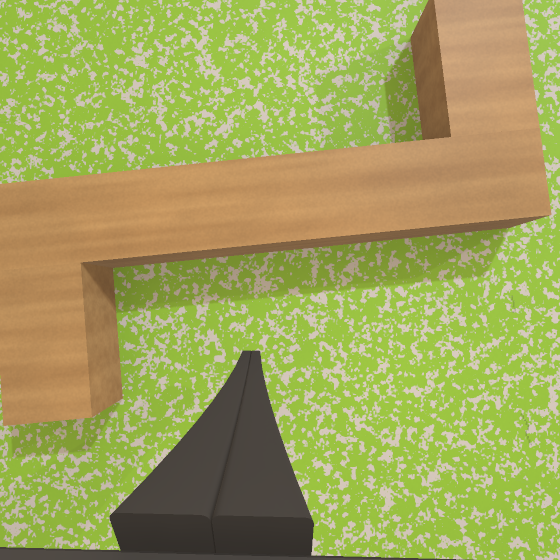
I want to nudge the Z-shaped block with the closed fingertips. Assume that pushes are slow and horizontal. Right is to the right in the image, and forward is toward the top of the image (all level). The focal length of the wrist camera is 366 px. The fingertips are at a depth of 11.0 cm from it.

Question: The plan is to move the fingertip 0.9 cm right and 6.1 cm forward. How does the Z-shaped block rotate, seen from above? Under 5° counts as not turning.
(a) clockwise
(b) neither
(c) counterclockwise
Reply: b
